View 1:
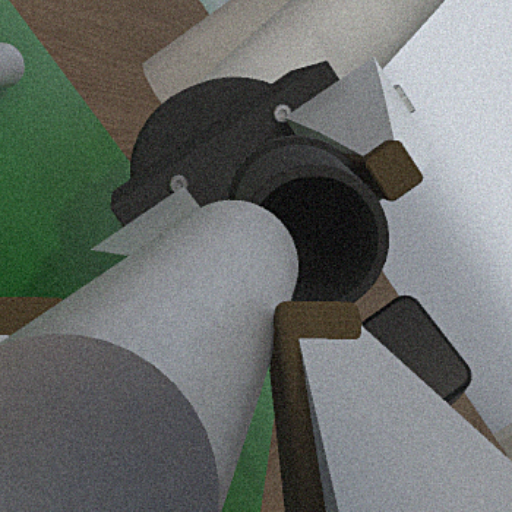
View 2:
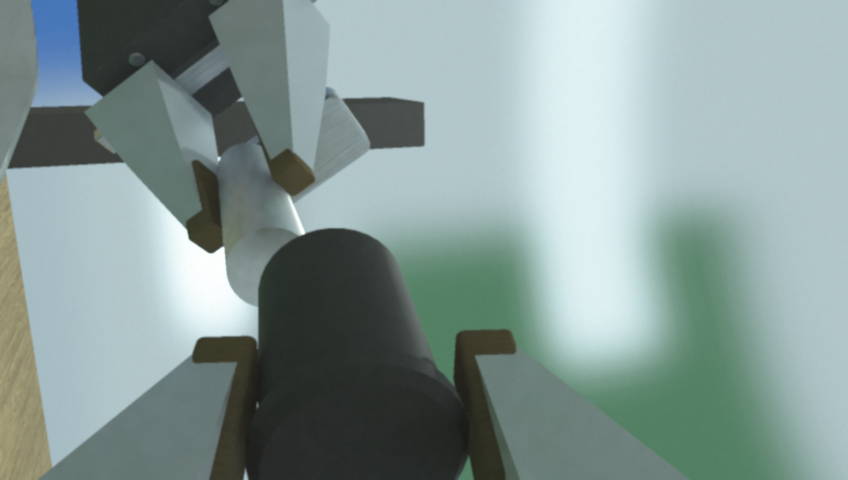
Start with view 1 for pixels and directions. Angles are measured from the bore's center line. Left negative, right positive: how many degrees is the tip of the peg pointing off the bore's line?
7°

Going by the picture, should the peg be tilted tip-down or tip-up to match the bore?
tip-up

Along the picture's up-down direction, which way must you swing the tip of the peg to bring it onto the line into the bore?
Upward

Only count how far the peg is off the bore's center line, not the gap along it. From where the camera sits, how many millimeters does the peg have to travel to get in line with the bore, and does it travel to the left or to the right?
14.1 mm, to the right

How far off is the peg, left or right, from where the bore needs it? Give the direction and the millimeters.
14.1 mm left

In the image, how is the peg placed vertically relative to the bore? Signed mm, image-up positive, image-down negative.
+1.5 mm

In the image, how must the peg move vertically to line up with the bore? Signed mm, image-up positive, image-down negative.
-1.5 mm
